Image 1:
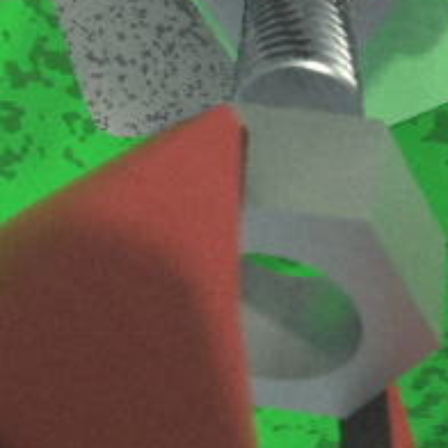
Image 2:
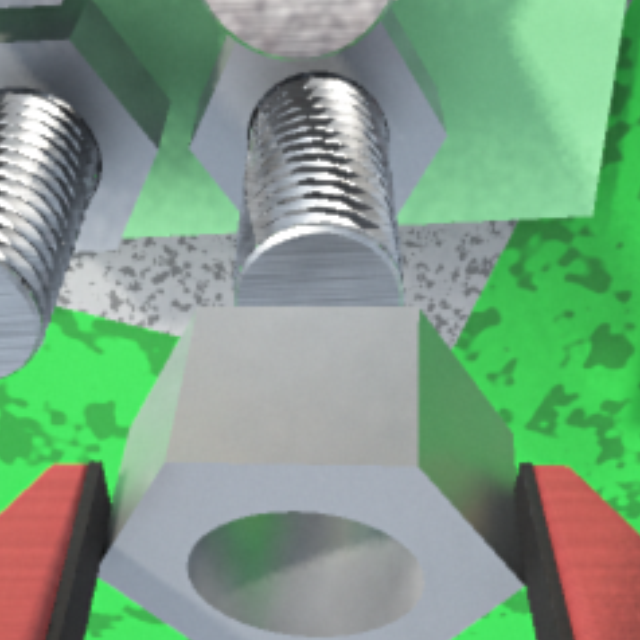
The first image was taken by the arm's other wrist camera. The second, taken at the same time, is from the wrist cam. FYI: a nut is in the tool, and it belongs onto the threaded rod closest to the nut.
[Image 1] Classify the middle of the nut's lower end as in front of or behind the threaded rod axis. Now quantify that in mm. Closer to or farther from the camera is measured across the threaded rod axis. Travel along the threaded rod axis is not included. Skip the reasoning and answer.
0 mm

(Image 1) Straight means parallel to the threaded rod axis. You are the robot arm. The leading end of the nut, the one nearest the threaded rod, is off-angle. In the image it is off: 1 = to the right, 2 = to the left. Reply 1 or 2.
1

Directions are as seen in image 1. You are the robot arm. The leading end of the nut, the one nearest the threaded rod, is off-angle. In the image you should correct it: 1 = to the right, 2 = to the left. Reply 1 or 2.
2
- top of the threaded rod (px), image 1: (296, 120)
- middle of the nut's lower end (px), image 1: (295, 218)
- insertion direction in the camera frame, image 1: [0.00, -0.68, 0.73]
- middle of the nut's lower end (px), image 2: (318, 428)
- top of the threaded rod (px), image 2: (318, 303)
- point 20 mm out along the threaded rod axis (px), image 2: (319, 399)
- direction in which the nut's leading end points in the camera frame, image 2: [0.06, -0.78, 0.62]
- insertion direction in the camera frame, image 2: [-0.01, -0.68, 0.73]
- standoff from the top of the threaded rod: 25 mm
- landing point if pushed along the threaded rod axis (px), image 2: (318, 303)
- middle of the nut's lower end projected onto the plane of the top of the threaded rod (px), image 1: (296, 119)
